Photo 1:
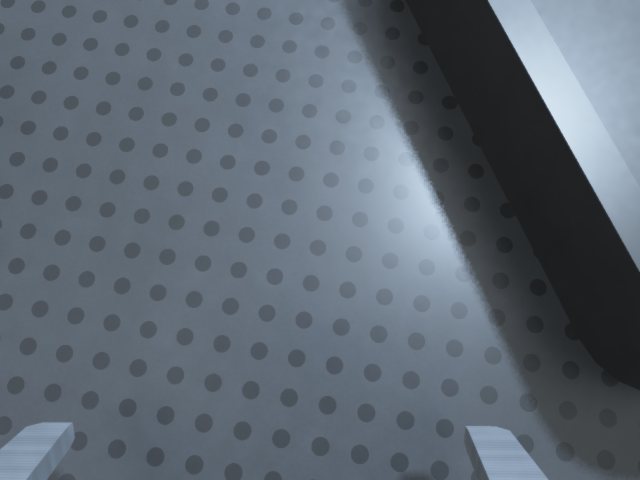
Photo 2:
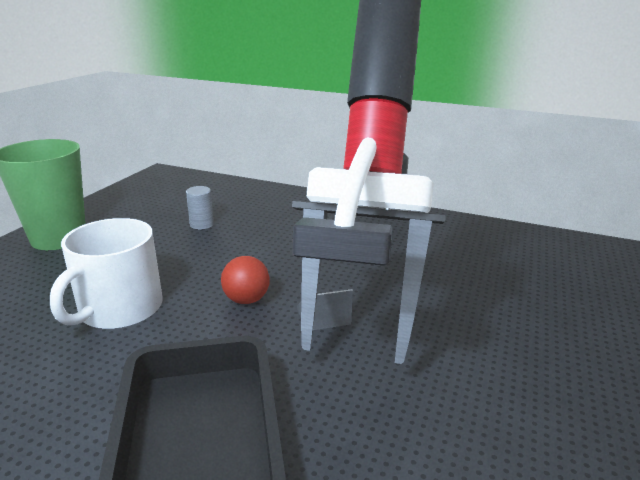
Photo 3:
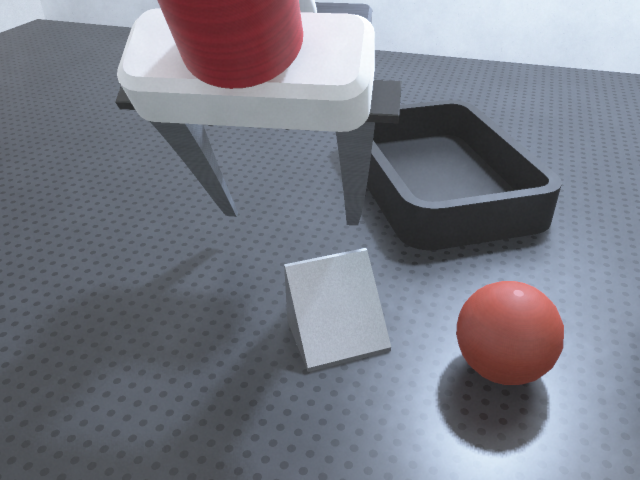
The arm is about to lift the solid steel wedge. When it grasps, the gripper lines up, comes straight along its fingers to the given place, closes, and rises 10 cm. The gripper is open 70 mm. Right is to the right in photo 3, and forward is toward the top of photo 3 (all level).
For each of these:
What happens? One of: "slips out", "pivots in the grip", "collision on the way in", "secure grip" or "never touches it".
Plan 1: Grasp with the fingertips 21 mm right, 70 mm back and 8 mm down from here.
secure grip
